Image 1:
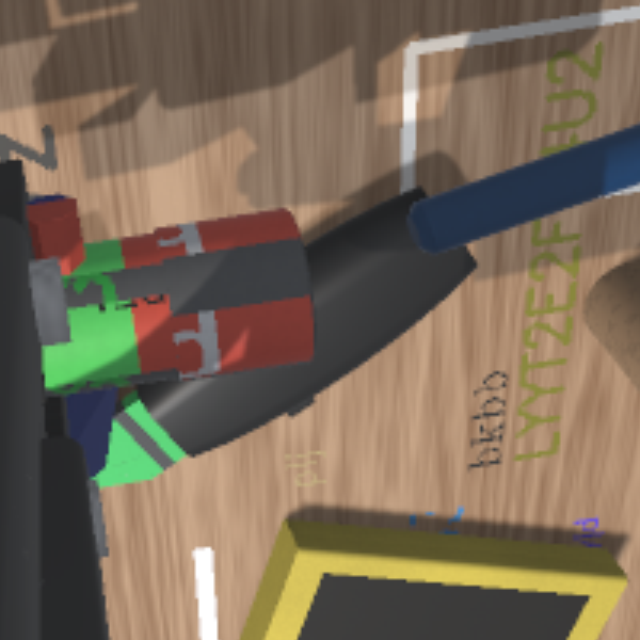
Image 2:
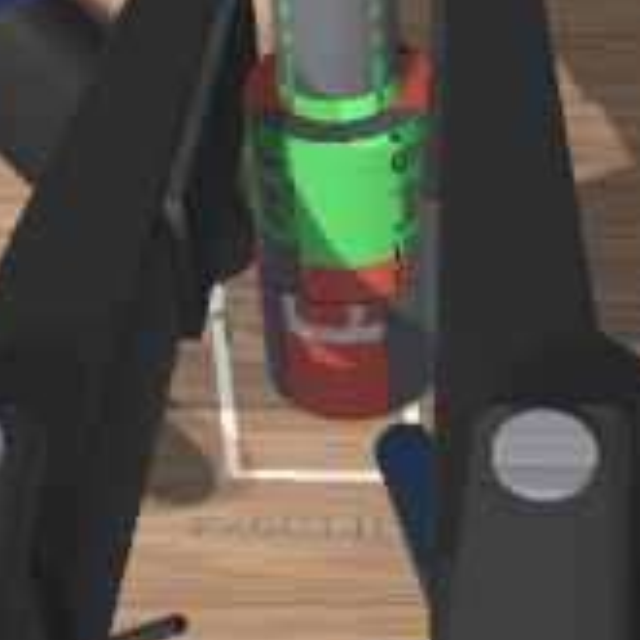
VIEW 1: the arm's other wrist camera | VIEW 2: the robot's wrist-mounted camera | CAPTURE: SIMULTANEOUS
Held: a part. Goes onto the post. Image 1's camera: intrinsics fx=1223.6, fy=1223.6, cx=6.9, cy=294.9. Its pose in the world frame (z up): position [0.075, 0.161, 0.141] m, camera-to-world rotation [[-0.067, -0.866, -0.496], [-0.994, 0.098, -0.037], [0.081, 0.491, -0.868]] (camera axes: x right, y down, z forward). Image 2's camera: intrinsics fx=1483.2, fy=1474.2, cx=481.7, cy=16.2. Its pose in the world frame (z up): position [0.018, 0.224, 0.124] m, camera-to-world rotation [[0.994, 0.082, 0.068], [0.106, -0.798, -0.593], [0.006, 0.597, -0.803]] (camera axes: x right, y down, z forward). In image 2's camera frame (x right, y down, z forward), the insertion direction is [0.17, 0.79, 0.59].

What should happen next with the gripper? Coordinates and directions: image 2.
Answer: Tilt the part's tail end 11° left, pivoting on its leading end. Move the part 1 mm right. Then push it straight on.
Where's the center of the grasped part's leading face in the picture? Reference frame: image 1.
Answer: [298, 285]
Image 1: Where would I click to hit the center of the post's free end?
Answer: [414, 232]
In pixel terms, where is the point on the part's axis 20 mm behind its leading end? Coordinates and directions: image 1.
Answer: [84, 318]
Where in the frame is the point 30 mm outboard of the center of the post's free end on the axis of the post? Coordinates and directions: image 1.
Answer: [101, 341]
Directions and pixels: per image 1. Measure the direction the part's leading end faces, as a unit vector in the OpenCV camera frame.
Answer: [0.99, -0.15, -0.08]
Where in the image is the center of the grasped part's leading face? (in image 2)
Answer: [356, 355]
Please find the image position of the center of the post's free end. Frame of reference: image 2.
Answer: [400, 438]
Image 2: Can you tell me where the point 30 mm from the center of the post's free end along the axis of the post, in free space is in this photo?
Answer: [316, 185]
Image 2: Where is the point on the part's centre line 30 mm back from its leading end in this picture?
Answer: [337, 48]
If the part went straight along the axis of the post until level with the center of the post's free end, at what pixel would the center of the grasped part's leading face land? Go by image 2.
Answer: [386, 440]
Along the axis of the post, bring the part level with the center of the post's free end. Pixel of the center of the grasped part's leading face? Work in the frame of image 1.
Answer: [416, 244]
